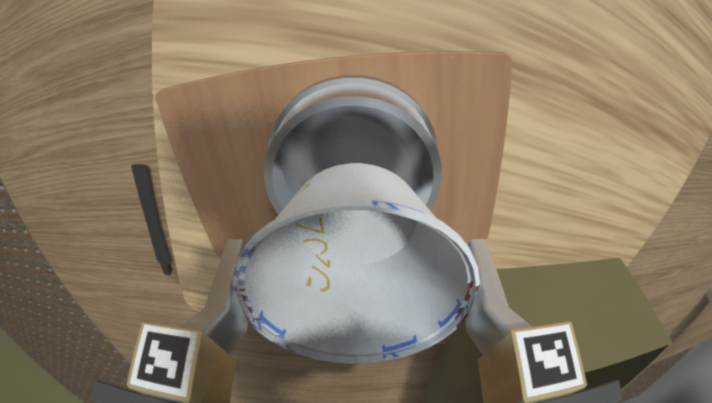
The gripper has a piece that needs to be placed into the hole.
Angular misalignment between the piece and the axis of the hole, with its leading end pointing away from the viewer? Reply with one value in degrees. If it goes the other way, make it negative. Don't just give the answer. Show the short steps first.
Leading end at (355, 220)
30 mm back along its center line: (356, 290)
If it were straight, that would be at (355, 291)
The difference has a component of 0.2 px toward the viewer
At about 2.41 px/mm, that's 0.2 / 2.41 = 0.1 mm
Its tail end leans asin(0.1 / 30) = 0° that way
=> 0
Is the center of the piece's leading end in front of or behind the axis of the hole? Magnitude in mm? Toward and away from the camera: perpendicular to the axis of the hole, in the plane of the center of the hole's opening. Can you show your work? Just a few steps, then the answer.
Leading end at (355, 220), hole at (352, 183)
Gap along the axis ≈ 10.4 mm
Pushed straight in, it lands at (355, 201)
Its miss has a component of 18.4 px away from the viewer
Scale that way ≈ 2.4 px/mm
Offset = 18.4 / 2.4 = 7.7 mm
=> Behind, 7.7 mm
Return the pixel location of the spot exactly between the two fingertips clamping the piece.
(356, 258)
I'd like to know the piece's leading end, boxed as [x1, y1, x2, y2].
[292, 163, 419, 264]
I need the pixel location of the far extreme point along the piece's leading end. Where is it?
(355, 264)
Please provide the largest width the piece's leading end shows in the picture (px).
127 px
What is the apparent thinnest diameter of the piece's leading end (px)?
101 px
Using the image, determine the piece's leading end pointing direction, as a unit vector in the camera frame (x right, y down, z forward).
[-0.01, -0.59, 0.81]
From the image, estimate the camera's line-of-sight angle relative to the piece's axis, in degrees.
38°
